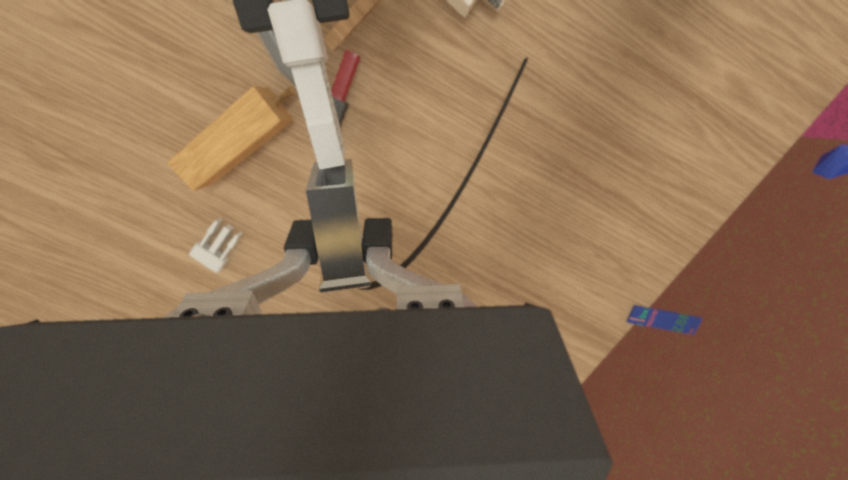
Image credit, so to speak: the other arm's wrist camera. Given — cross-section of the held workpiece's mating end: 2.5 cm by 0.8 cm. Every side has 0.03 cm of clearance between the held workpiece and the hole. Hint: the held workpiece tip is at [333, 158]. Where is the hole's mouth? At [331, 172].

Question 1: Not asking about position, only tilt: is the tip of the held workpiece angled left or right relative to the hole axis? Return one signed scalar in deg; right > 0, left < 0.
6

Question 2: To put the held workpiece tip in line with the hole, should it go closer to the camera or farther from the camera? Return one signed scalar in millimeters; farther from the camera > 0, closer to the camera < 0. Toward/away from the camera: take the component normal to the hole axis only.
-10.8

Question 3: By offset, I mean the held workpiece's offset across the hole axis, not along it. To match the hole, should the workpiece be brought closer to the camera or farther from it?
Closer

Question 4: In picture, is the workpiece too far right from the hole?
Yes

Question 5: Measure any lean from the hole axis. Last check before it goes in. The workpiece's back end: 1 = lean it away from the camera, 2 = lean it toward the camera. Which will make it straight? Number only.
2
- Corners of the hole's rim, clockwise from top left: [320, 163], [345, 160], [345, 184], [314, 187]
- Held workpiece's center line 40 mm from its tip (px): [298, 22]
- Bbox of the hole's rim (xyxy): [314, 160, 345, 187]
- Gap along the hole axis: 1.6 mm
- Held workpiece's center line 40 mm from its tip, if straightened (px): [312, 21]
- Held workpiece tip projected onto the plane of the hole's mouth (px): [334, 163]
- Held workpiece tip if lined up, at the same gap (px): [330, 167]
